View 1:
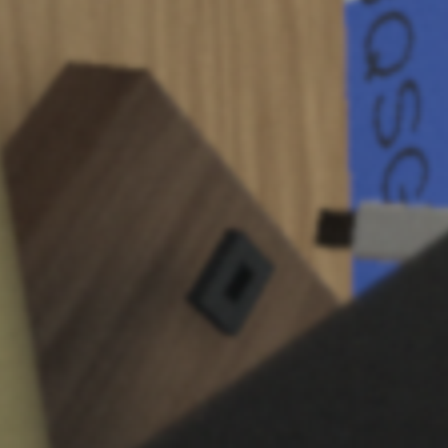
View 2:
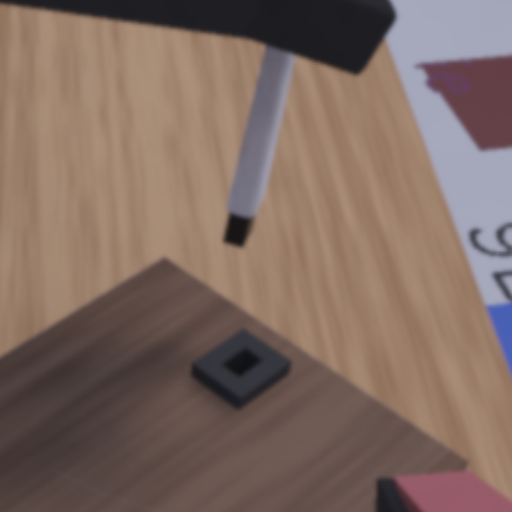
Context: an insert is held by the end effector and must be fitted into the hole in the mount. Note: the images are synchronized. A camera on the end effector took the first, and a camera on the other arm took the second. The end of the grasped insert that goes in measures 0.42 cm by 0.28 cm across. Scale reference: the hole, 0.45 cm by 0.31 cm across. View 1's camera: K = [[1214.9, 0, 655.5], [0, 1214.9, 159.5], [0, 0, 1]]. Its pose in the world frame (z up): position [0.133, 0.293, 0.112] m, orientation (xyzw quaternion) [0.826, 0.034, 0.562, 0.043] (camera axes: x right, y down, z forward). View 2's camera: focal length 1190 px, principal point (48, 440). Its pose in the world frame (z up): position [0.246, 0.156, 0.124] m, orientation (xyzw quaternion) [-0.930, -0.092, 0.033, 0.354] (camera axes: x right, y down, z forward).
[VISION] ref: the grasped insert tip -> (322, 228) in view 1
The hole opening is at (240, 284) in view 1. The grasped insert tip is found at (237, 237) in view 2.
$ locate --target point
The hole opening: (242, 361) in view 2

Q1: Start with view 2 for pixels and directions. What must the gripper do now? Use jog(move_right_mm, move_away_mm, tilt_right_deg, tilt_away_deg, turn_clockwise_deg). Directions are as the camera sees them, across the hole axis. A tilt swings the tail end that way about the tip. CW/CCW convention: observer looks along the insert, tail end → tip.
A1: jog(3.2, -8.4, -4, -5, 26)
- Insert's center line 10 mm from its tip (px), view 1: (401, 233)
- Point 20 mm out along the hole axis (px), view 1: (382, 310)
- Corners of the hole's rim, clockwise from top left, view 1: (242, 261), (255, 275), (237, 307), (224, 293)
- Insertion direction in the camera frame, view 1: [-0.92, -0.11, 0.37]
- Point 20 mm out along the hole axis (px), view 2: (263, 239)
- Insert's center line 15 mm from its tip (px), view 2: (262, 130)
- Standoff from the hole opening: 13.2 mm
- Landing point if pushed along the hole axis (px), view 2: (225, 315)
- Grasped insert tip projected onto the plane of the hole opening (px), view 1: (228, 214)
